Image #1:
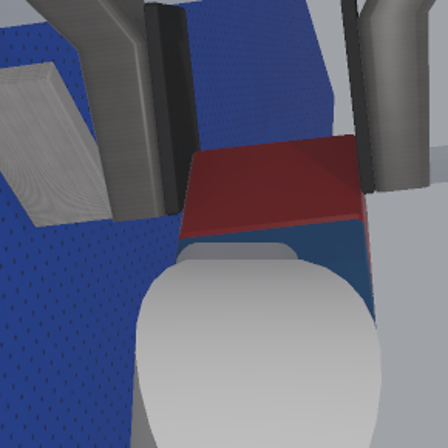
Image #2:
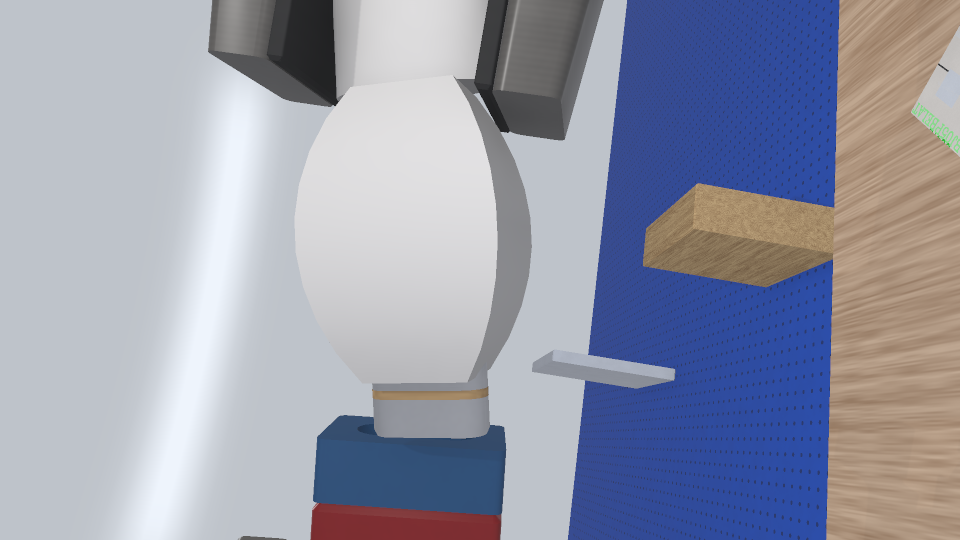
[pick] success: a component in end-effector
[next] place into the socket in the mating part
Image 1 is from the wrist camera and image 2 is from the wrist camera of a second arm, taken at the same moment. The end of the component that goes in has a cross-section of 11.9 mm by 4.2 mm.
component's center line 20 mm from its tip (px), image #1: (250, 415)
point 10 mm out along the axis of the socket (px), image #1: (273, 389)
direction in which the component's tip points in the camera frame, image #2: [0.05, 1.00, -0.01]
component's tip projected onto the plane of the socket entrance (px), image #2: (430, 455)
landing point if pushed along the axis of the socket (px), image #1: (238, 244)
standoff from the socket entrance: 2.2 mm

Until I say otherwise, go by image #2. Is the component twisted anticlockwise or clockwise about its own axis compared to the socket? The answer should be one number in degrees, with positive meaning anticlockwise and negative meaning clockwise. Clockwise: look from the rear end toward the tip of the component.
-13

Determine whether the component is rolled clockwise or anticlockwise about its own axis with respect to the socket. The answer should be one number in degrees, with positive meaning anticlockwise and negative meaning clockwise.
-13
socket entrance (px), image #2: (416, 431)

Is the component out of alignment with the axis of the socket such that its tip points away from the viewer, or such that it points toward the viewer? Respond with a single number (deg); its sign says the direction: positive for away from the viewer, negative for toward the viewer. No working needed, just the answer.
-1
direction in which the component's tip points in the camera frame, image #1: [-0.16, -0.46, 0.87]
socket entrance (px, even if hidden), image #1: (276, 316)

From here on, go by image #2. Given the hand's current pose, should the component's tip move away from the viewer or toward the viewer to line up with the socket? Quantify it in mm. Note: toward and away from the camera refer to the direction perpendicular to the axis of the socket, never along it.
away, 10.1 mm

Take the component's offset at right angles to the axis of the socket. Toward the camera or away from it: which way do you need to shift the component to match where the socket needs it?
Away
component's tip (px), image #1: (237, 258)
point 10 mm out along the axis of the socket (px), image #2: (422, 343)

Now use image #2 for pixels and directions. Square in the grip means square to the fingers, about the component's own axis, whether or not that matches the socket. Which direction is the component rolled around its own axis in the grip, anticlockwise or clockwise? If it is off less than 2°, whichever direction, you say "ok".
clockwise
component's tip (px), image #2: (431, 433)

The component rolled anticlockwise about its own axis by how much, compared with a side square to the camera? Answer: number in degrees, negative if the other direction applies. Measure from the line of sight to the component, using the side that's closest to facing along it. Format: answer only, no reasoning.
-19

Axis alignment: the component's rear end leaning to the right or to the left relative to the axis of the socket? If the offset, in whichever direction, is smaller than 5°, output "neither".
left

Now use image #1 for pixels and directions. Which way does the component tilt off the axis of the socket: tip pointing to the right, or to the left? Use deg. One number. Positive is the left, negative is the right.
6

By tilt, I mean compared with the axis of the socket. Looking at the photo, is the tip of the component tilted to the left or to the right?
To the left.

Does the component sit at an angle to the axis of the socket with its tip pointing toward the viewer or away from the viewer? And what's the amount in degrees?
away, 1°

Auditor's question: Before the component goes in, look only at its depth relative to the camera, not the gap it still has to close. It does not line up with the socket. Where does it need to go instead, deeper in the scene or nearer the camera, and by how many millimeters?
Deeper in the scene, 9.3 mm

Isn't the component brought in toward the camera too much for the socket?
Yes
